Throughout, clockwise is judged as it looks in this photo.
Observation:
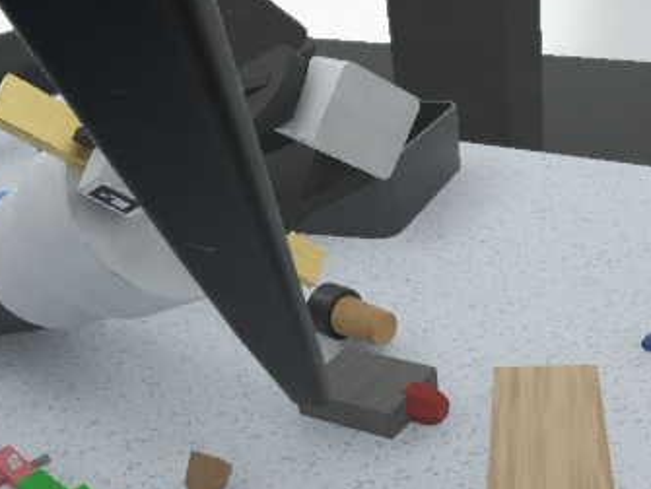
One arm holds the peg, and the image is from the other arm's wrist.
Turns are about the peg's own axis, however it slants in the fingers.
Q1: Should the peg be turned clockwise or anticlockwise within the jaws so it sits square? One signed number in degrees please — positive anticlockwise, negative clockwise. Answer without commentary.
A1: -7.7
